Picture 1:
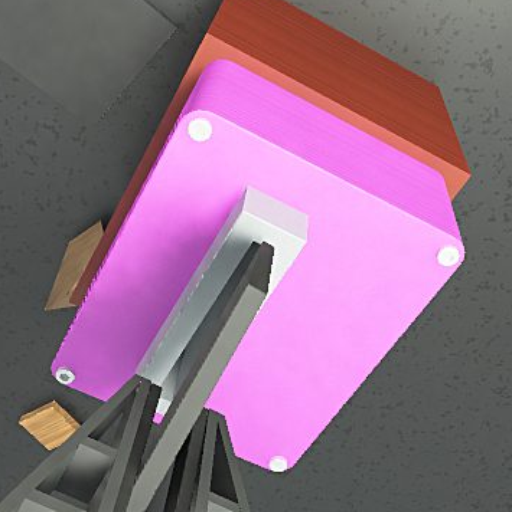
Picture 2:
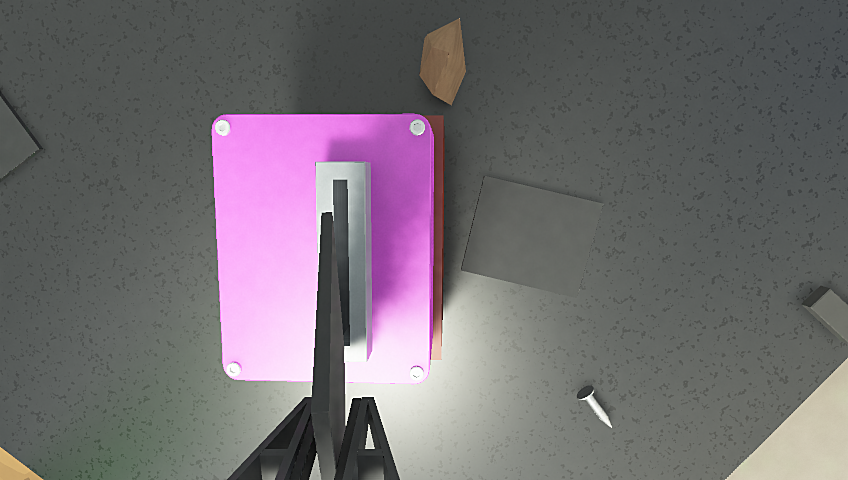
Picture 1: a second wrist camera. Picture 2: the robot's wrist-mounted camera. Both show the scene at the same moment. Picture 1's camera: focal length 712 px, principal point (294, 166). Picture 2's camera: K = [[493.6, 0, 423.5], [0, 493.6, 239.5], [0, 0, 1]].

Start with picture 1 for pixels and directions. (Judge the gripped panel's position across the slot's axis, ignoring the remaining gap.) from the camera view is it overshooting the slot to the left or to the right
to the right

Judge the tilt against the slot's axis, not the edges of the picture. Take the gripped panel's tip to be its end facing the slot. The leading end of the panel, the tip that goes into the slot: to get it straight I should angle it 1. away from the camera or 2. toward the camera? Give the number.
2

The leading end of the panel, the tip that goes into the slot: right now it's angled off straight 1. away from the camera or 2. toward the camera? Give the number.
1

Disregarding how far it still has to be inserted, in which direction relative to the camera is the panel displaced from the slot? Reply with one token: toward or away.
toward

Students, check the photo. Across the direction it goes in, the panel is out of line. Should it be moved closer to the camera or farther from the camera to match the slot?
Farther
